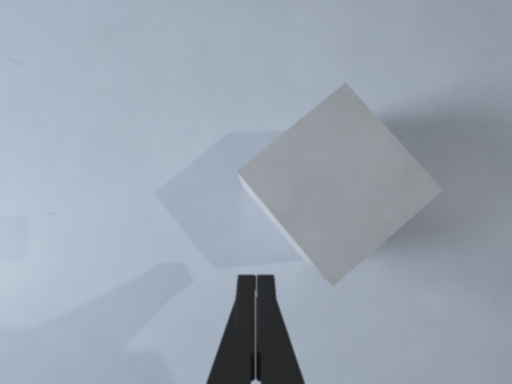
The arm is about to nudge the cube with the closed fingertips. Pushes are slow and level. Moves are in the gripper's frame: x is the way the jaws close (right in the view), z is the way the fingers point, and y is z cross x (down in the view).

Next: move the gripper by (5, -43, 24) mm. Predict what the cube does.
It slides, and turns clockwise by about 30° (seen from above).

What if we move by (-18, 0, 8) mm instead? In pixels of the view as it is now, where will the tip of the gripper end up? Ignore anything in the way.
(212, 271)

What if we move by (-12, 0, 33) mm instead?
(231, 236)

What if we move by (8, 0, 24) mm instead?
(273, 247)

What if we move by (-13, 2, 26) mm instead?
(229, 249)

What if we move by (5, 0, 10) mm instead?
(269, 268)

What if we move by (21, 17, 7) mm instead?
(305, 305)
